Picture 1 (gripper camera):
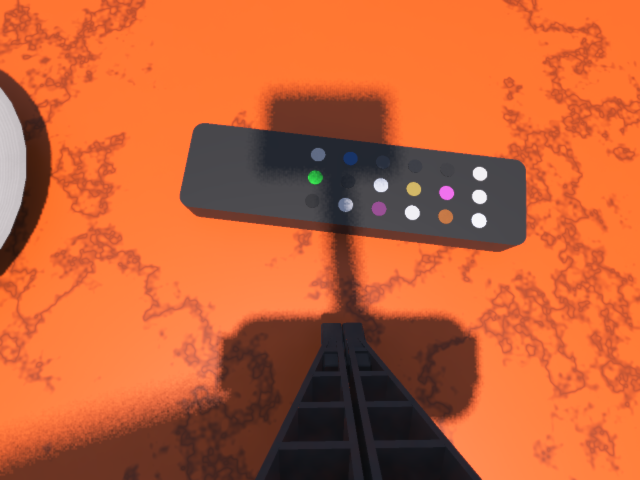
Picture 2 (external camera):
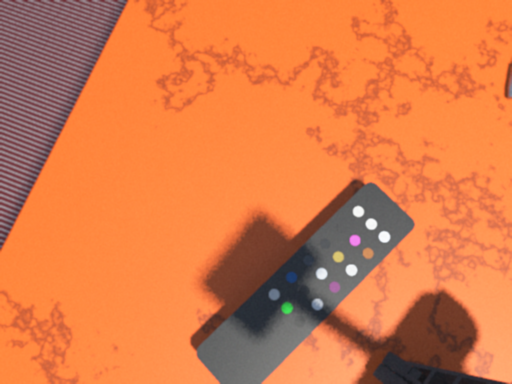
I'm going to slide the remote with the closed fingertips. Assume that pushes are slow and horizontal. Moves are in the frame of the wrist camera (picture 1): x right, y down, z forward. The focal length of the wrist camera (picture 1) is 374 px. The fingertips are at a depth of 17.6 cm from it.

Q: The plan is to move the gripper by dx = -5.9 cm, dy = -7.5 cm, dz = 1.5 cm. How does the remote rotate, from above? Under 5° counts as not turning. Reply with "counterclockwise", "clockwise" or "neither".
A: clockwise

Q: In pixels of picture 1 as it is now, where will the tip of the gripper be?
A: (224, 176)

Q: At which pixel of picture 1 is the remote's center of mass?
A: (354, 188)

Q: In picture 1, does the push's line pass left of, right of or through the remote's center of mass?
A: Left of it
